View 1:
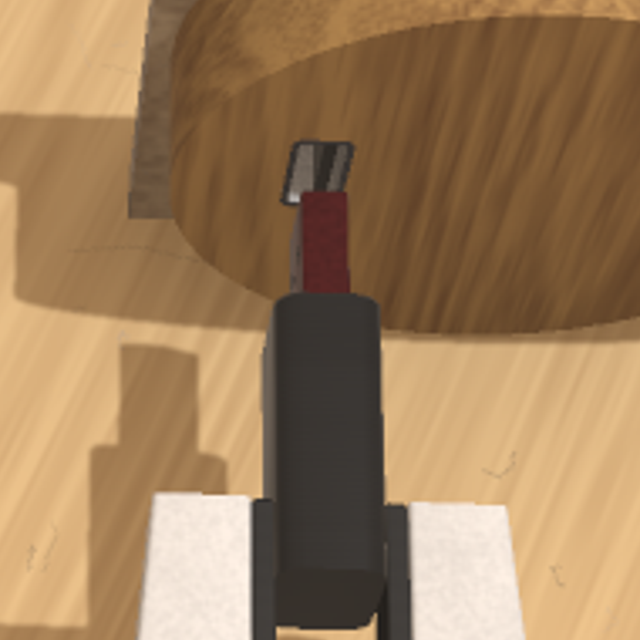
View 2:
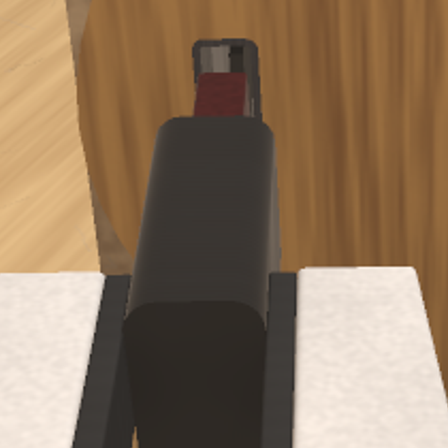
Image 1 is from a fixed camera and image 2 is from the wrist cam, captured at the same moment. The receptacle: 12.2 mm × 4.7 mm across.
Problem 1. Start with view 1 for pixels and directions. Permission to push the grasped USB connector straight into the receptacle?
Yes. It's lined up and straight, so slide it straight in.
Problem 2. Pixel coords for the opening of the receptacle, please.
(317, 174)
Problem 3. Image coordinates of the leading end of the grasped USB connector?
(317, 218)
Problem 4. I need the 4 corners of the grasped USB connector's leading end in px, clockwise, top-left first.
(301, 188), (348, 190), (333, 246), (288, 245)
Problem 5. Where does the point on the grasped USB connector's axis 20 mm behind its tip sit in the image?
(321, 402)
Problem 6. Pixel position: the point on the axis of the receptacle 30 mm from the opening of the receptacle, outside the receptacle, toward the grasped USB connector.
(321, 450)
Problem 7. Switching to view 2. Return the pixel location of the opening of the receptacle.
(229, 104)
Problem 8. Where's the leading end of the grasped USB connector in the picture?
(226, 129)
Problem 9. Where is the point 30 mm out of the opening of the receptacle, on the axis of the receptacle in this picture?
(211, 277)
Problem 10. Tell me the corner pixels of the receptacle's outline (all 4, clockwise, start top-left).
(199, 46), (250, 45), (257, 159), (208, 160)
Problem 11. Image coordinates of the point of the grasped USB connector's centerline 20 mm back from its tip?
(215, 244)
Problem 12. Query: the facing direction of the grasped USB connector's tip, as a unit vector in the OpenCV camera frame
[-0.08, -0.59, 0.80]
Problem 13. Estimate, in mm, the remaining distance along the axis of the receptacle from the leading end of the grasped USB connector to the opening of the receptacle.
4.9 mm
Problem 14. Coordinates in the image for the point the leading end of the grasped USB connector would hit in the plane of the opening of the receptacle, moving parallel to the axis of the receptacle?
(229, 105)
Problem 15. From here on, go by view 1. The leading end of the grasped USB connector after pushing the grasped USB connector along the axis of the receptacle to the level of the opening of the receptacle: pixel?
(317, 174)
